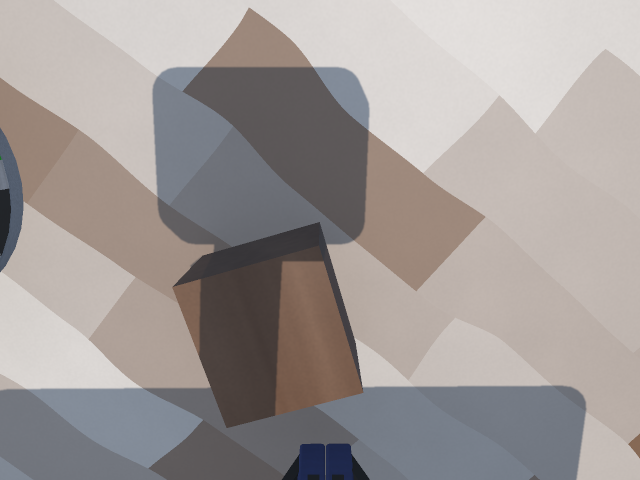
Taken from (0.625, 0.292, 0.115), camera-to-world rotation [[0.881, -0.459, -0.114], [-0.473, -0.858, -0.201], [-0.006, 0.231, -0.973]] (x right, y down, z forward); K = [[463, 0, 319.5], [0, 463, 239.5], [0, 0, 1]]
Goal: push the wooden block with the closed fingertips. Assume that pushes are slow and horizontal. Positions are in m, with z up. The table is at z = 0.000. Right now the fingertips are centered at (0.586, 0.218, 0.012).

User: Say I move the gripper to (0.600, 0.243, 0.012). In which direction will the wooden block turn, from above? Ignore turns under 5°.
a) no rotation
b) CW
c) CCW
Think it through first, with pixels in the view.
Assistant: The push goes from (325, 465) to (327, 360).
In the view, it goes mostly up.
The center of mass is at (276, 318).
The push's line passes right of the center of mass.
Pushing up, right of the center of mass, turns it counterclockwise.
Answer: c

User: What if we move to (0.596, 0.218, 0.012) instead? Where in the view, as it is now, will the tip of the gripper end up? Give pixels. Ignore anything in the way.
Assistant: (361, 449)

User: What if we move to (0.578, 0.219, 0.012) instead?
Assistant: (296, 475)

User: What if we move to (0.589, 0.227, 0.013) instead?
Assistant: (319, 434)
